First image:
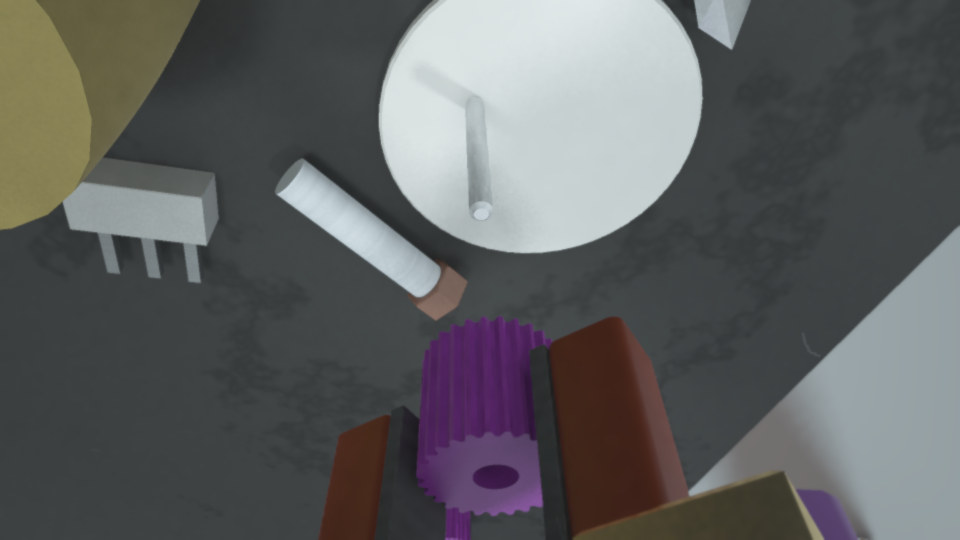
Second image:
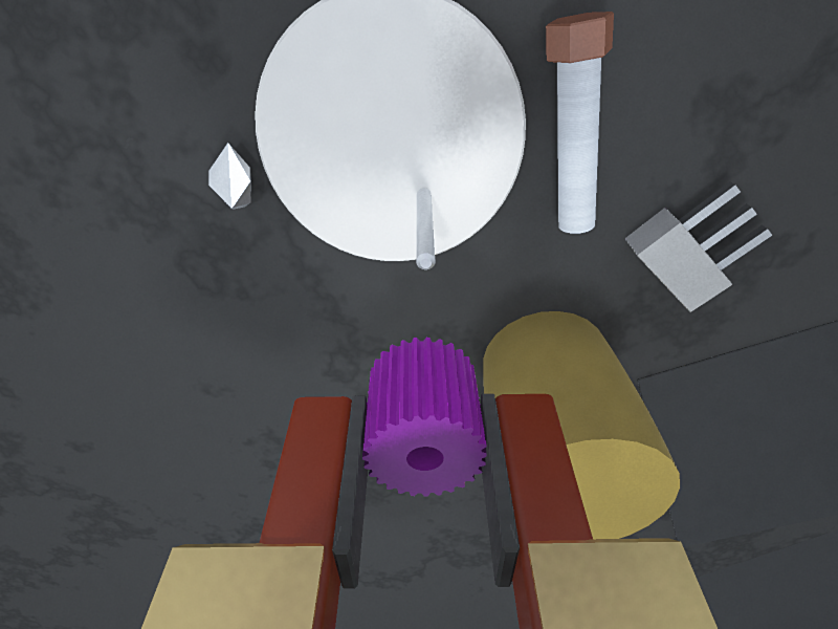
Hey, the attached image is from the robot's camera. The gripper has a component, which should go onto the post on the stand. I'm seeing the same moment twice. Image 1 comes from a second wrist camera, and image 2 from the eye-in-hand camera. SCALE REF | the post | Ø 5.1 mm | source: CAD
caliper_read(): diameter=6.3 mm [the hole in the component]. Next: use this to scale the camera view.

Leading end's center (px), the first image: (490, 362)
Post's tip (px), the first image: (481, 214)
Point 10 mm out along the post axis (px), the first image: (483, 244)
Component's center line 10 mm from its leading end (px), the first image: (493, 416)
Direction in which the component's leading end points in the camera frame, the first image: [-0.02, -0.67, 0.74]
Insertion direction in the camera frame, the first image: [-0.04, -0.66, 0.75]
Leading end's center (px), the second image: (422, 378)
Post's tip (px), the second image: (425, 263)
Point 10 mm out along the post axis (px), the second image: (426, 283)
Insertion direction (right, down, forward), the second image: [0.00, -0.58, 0.81]
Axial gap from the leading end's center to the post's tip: 42.2 mm
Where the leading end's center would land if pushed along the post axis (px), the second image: (421, 271)
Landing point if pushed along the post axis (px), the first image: (480, 204)

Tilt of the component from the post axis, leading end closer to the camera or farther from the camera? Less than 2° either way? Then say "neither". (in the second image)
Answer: neither

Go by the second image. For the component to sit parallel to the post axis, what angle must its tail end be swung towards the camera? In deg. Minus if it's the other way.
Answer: 0

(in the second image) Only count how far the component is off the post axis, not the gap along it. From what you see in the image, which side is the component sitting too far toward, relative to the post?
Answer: The left

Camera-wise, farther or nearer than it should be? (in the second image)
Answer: Farther
